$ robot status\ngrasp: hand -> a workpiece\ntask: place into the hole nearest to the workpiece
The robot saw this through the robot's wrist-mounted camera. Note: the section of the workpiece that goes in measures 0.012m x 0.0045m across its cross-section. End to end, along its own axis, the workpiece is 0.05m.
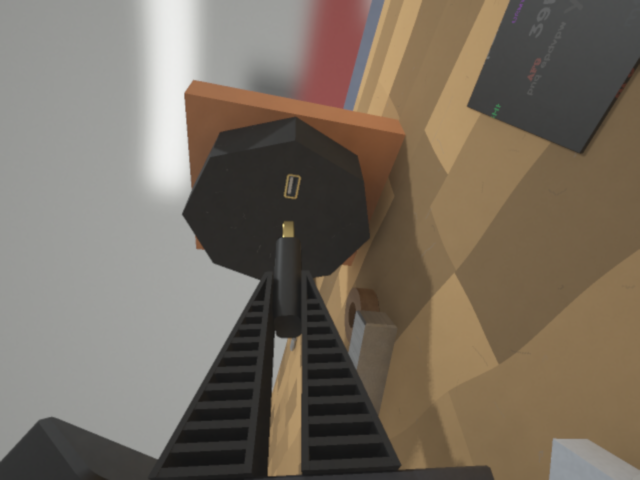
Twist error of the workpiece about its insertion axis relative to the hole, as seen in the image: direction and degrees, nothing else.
counterclockwise 12°
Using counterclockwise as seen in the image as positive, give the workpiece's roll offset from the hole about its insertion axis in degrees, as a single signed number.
12
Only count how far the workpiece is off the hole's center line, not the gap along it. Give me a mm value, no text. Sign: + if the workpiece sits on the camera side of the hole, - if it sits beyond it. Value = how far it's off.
-5
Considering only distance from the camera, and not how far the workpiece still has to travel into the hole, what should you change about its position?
Move it closer to the camera
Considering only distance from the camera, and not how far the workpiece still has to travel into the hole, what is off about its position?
It is too far from the camera
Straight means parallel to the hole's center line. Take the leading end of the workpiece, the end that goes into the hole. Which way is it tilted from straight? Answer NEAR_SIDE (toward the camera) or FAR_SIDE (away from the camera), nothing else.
FAR_SIDE
